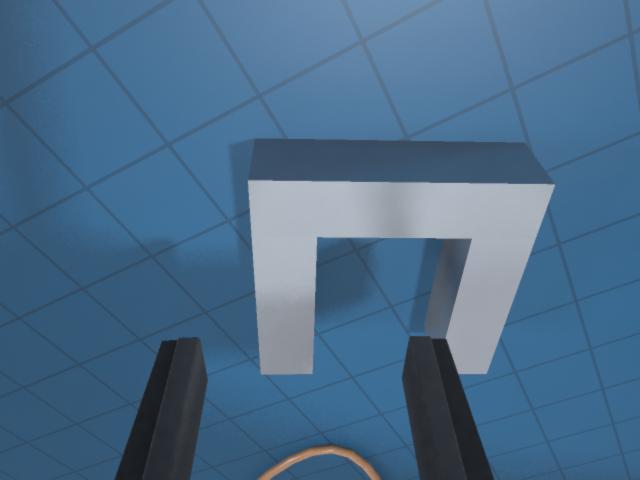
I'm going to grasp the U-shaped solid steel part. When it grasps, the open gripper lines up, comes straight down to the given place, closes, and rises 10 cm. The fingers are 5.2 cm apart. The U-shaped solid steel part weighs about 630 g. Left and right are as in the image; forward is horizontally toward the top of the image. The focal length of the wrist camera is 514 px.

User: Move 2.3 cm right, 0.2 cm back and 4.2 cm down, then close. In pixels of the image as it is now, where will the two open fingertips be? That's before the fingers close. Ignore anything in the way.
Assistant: (296, 257) and (454, 257)

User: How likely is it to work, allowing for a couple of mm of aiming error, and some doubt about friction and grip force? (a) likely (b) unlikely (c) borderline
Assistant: b
